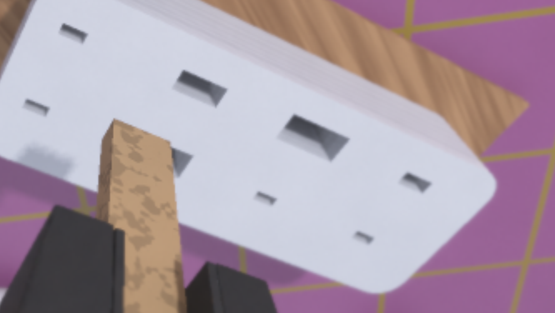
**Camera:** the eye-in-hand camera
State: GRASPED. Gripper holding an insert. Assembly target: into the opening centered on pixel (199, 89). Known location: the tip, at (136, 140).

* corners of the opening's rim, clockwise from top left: (183, 69), (228, 89), (215, 108), (171, 88)
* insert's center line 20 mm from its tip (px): (136, 214)
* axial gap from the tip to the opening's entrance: 28 mm
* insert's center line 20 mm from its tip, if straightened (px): (139, 215)
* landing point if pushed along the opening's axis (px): (132, 68)
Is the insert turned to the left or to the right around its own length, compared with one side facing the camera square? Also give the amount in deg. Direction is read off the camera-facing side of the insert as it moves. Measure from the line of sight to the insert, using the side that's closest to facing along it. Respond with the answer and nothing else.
right, 27°
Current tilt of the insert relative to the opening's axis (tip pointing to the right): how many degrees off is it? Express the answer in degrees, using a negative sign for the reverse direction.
1
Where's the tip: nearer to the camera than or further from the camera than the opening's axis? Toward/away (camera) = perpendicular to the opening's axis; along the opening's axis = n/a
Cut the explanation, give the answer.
nearer
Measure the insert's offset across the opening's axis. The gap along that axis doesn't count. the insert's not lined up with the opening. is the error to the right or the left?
to the left
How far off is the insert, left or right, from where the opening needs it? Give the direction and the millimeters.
14 mm left
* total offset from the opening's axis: 17 mm
